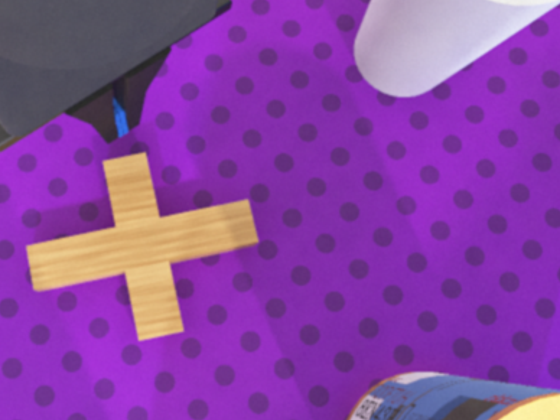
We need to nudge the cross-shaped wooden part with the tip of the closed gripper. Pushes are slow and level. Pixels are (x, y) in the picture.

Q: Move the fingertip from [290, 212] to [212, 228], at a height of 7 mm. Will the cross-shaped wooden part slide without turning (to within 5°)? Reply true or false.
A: true
